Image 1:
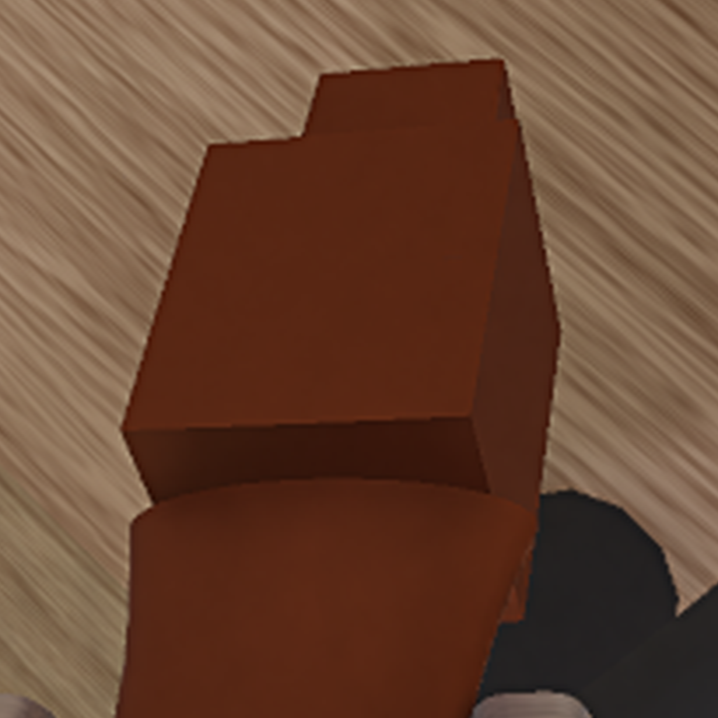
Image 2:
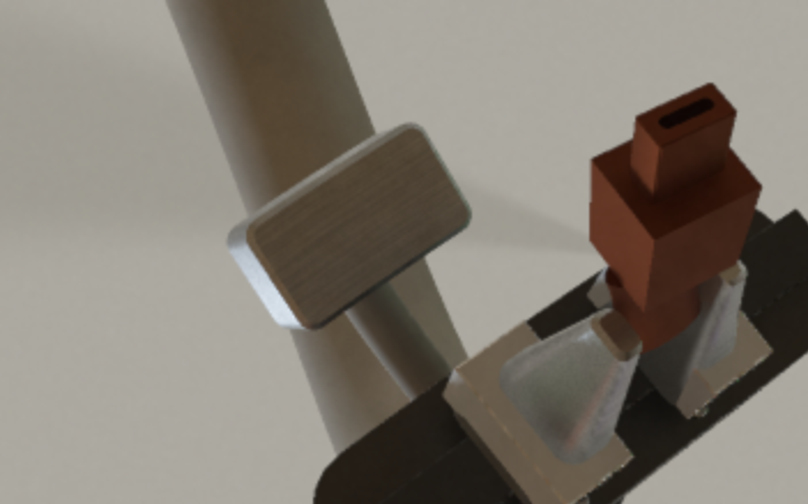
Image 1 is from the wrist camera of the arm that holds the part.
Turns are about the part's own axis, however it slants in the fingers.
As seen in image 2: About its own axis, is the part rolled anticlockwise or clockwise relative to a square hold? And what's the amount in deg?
Clockwise, 9 degrees
